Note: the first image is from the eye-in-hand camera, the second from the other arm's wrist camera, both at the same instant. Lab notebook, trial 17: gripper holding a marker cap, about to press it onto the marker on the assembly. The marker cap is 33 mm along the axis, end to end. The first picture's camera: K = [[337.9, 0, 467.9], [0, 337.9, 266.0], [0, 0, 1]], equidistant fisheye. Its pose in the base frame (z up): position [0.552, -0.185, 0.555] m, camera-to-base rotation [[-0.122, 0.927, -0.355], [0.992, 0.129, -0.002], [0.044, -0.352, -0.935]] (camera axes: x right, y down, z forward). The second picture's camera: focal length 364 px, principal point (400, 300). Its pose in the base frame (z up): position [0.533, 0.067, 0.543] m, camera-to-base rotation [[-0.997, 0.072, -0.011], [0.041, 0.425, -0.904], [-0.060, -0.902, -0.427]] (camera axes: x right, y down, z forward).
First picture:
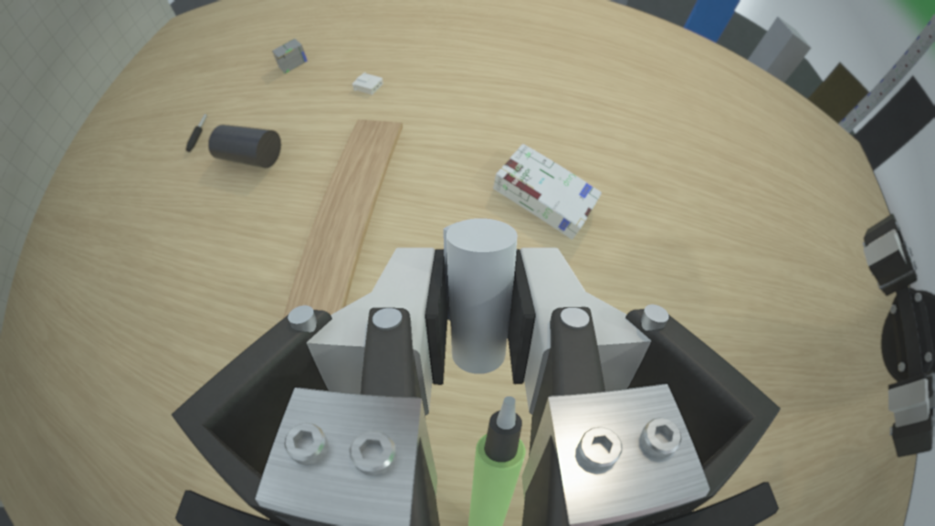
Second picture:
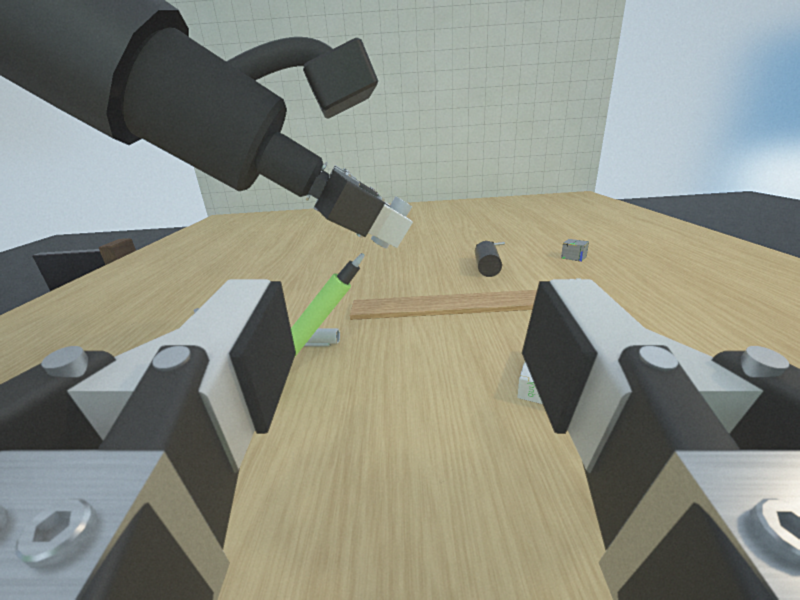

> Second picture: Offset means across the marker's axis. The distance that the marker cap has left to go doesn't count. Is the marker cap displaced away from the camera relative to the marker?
Yes

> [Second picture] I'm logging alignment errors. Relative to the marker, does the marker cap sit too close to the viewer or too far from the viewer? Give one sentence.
It sits too far from the viewer.

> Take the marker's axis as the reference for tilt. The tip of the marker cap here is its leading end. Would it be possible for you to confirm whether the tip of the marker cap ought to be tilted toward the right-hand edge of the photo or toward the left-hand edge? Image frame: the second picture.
It ought to be tilted toward the left-hand edge.

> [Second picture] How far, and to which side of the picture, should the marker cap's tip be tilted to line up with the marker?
7.7° to the left
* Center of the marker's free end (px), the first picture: (509, 400)
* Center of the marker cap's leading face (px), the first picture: (478, 353)
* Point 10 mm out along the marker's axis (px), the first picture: (514, 373)
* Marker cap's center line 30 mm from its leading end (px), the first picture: (481, 249)
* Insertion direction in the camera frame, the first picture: [-0.03, 0.90, 0.44]
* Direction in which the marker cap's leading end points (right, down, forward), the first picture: [0.00, 0.83, 0.55]
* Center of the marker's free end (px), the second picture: (363, 254)
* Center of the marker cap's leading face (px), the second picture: (378, 243)
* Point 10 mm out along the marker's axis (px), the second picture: (372, 242)
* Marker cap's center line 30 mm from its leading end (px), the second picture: (401, 205)
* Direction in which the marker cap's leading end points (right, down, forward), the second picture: [-0.52, 0.82, 0.24]
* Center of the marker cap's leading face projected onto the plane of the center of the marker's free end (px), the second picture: (369, 255)
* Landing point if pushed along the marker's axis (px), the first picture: (476, 384)
